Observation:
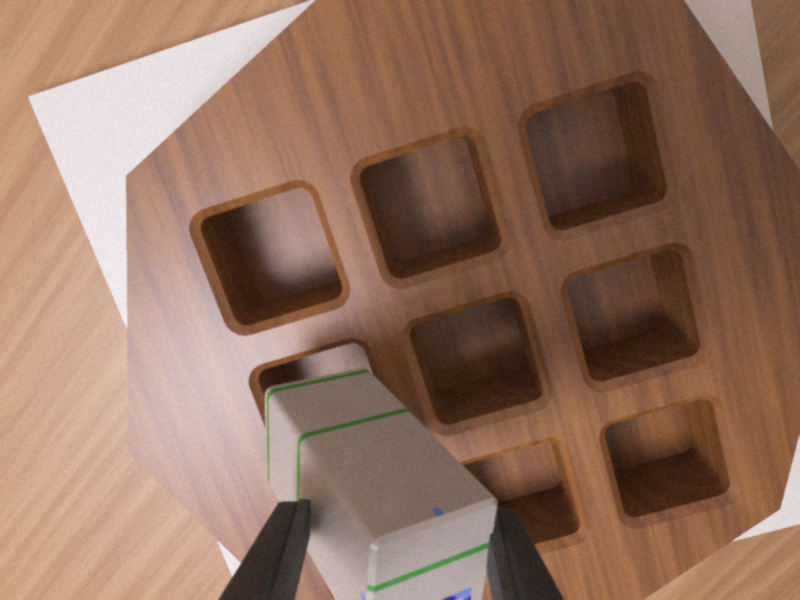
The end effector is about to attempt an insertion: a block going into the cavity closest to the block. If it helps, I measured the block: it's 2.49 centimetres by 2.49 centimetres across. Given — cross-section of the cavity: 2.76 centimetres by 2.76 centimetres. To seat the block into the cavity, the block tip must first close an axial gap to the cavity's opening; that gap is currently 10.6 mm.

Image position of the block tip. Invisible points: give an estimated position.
[316, 421]
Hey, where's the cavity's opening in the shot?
[324, 409]
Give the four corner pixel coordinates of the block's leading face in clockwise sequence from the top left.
[267, 388], [363, 368], [359, 451], [268, 476]
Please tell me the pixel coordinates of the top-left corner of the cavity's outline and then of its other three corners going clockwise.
[252, 374], [360, 342], [394, 443], [290, 472]
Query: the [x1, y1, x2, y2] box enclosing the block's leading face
[267, 368, 363, 476]
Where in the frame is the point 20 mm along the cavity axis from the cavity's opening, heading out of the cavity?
[313, 446]
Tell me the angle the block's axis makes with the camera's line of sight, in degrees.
40°
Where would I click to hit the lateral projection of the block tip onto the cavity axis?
[319, 428]
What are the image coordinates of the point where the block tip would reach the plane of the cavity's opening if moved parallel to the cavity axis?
[322, 403]
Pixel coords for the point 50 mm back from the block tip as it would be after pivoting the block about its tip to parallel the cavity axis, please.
[274, 555]
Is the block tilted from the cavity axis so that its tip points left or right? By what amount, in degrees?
left, 32°
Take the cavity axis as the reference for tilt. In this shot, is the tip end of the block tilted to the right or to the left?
It's tilted to the left.
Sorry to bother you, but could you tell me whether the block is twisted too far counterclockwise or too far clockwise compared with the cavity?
Clockwise
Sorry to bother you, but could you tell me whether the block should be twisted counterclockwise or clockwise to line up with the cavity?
Counterclockwise
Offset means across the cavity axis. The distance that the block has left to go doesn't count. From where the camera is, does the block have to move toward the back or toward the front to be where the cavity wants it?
back
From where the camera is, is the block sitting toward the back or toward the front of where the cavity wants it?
front
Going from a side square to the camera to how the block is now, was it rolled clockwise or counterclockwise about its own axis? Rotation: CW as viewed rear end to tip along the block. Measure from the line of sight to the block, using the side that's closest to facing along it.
clockwise
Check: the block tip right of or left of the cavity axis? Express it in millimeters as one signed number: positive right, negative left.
-1
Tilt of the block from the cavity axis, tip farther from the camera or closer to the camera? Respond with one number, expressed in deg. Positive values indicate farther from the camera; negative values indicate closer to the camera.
-1
